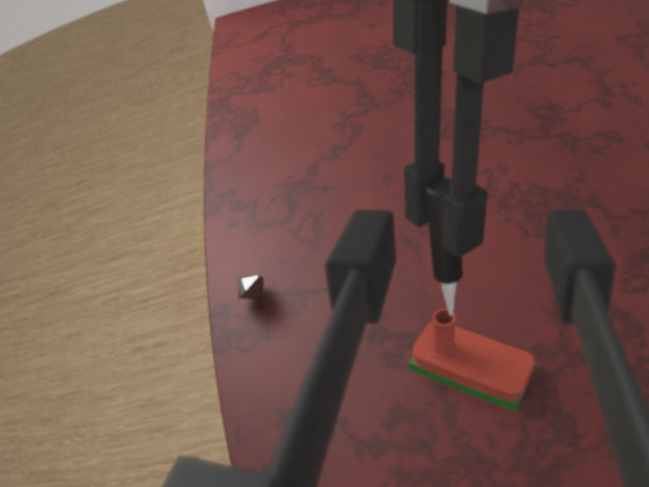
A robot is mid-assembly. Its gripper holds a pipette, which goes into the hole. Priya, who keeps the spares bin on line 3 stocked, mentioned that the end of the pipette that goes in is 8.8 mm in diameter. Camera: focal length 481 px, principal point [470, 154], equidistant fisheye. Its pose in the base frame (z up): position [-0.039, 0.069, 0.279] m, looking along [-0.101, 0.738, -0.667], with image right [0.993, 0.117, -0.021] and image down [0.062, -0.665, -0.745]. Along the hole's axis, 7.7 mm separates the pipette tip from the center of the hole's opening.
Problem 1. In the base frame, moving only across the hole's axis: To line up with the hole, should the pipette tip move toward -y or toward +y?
+y

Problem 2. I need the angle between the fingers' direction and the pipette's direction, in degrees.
6.3°

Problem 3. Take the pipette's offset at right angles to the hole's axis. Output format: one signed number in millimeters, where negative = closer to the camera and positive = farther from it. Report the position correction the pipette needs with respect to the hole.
4

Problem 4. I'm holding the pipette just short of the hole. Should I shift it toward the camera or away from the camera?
I should shift it away from the camera.

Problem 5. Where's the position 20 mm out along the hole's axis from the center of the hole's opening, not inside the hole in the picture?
[444, 293]

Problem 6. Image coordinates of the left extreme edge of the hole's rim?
[435, 316]

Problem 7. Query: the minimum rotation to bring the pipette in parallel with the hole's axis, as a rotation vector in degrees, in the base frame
[4, 5, -1]

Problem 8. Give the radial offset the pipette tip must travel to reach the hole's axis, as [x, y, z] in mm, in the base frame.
[-4.1, 3.6, -0.4]

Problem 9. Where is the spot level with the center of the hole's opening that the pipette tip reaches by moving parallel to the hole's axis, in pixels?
[450, 323]

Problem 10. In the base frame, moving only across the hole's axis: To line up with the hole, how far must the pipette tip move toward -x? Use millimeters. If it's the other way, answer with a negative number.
4

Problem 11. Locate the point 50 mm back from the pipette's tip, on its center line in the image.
[445, 240]

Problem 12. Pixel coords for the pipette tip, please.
[451, 314]

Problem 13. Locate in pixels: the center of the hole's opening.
[444, 317]

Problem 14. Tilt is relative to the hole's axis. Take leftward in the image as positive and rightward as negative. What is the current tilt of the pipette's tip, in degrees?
-4.7°

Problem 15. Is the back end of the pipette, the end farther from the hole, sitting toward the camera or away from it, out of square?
Away from it

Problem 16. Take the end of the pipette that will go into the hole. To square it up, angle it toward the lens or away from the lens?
Away from the lens

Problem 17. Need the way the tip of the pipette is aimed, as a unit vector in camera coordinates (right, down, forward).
[0.03, 0.89, 0.46]
